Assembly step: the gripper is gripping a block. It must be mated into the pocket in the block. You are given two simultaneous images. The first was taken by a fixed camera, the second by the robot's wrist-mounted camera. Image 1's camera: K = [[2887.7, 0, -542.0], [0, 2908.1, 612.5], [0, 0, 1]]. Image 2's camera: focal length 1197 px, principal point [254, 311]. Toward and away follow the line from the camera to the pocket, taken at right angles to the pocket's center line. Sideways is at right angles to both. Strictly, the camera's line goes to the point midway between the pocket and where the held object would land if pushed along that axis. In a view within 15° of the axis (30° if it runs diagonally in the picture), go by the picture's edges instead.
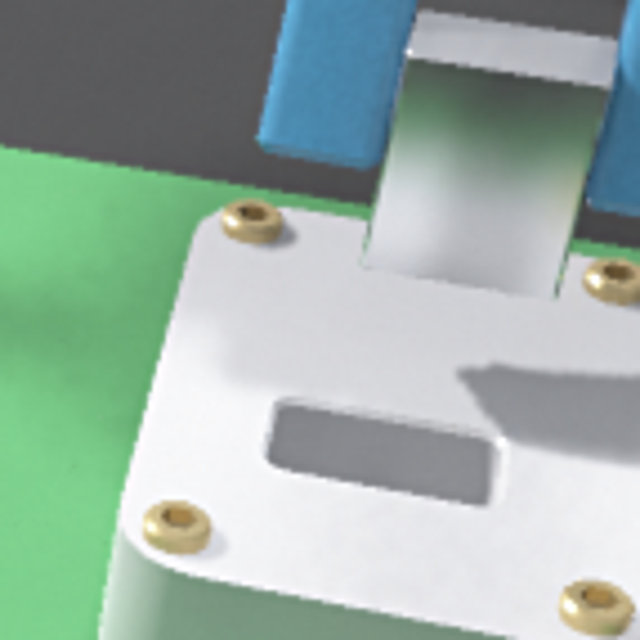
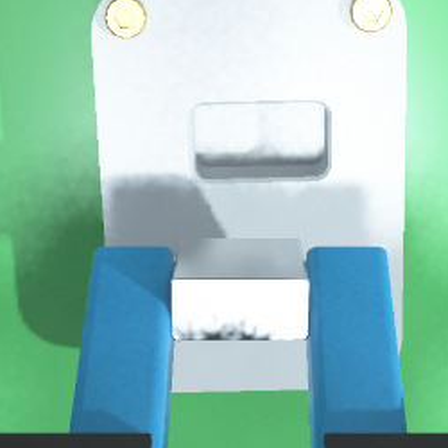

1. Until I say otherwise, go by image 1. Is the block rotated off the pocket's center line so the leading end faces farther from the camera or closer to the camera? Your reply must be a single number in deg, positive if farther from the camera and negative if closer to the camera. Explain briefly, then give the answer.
If it were straight, the block would be seen about 60° from end-on
It's seen about 58° from end-on
Its back end leans 60 - 58 = 2° closer to the camera, so its leading end points farther from the camera
Final answer: 2
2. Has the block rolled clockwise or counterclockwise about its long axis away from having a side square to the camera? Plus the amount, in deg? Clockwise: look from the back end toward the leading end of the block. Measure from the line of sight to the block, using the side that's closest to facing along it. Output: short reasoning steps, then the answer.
Across its leading end, its midline runs from [363, 245] to [559, 279]
Square to the camera, that would run from [364, 244] to [559, 280]
So it's rolled about 1° counterclockwise
Final answer: 1° counterclockwise
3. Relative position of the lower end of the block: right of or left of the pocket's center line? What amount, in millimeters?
2.6 mm right
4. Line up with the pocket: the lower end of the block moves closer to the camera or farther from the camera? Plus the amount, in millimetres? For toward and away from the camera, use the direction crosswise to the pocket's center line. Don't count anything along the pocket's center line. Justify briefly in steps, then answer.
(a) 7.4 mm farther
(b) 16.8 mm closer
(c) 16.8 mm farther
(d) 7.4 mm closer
Leading end at [460, 262], pocket at [385, 450]
Gap along the axis ≈ 11.5 mm
Pushed straight in, it lands at [436, 362]
Its miss has a component of 96.2 px farther from the camera
Scale that way ≈ 5.74 px/mm
Offset = 96.2 / 5.74 = 16.8 mm
Final answer: b
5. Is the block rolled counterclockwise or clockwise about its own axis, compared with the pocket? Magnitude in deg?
1° clockwise
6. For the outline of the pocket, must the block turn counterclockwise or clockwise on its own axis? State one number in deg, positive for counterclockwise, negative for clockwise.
1
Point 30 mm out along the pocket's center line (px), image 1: [452, 173]
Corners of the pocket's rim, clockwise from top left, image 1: [279, 396], [505, 437], [497, 506], [265, 463]
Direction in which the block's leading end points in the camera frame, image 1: [0.02, 0.76, 0.65]
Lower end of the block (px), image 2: [240, 266]
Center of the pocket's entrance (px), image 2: [260, 142]
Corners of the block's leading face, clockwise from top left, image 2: [179, 238], [301, 237], [301, 293], [180, 294]
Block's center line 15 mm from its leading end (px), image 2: [240, 292]
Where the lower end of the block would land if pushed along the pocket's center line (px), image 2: [241, 246]
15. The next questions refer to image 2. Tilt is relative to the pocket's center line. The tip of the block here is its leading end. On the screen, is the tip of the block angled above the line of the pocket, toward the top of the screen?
No
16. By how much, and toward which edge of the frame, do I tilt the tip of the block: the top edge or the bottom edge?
2° toward the top edge
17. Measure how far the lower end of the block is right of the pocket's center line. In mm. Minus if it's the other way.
-3.0
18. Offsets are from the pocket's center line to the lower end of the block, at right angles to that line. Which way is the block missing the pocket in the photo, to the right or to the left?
It's missing it to the left.
